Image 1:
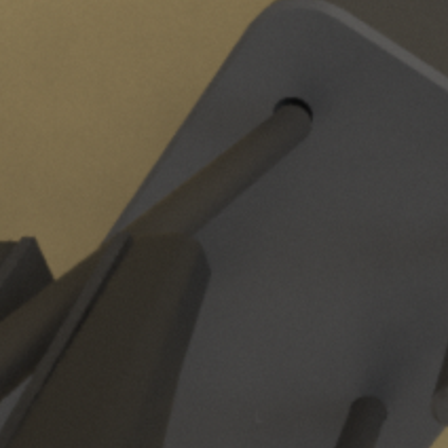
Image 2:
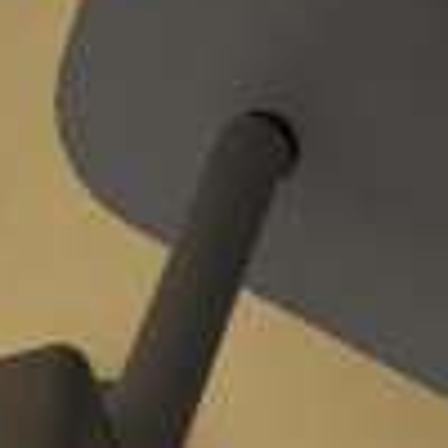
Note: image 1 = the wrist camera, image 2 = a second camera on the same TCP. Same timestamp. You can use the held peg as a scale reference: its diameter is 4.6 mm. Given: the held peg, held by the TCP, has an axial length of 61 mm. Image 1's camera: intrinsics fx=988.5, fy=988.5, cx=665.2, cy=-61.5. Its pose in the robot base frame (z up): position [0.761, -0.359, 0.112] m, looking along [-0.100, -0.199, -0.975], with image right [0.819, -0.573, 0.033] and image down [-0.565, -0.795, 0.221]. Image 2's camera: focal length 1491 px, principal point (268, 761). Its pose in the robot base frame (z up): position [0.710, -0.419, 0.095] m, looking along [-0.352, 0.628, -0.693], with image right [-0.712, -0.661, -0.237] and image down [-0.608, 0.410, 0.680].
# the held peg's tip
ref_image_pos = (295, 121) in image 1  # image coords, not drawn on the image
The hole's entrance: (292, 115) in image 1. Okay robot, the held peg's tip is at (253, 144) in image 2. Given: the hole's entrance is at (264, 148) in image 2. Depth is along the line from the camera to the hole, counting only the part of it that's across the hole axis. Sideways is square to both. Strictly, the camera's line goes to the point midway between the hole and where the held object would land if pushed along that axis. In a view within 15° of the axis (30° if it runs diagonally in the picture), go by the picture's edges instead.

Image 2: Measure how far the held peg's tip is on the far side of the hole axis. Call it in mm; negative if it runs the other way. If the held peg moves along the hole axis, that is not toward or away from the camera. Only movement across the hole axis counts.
-1
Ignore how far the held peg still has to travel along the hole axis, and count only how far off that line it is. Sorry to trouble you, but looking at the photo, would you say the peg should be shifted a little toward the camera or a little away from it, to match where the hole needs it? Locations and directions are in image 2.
away
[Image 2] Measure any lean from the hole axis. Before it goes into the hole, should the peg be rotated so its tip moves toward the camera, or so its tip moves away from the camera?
It should be rotated so its tip moves away from the camera.
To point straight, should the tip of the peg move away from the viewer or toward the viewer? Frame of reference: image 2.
away
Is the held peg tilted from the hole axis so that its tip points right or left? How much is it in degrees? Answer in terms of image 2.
left, 6.3°
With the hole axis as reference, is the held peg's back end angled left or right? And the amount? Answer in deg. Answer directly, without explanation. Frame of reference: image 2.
right, 6.3°
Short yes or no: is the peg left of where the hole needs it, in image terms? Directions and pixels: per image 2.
Yes
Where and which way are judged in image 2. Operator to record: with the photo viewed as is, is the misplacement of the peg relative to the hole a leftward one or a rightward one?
Leftward
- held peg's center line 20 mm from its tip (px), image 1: (196, 201)
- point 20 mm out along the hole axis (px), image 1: (226, 194)
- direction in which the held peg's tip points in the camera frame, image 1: [0.13, -0.22, 0.97]
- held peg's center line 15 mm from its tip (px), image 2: (199, 286)
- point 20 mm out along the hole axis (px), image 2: (178, 289)
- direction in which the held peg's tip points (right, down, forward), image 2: [0.20, -0.79, 0.58]
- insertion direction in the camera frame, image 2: [0.24, -0.68, 0.69]
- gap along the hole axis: 2 mm
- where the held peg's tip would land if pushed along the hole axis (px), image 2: (260, 133)
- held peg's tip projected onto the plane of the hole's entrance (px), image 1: (301, 115)
